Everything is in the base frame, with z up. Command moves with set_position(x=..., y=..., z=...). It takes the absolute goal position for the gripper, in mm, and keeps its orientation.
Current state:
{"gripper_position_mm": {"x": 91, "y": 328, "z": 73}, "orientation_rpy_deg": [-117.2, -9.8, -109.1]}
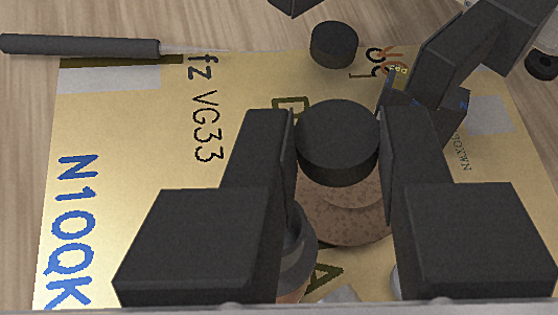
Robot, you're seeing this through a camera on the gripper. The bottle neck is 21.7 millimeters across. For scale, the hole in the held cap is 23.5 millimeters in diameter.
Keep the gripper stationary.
set_position(x=91, y=328, z=73)
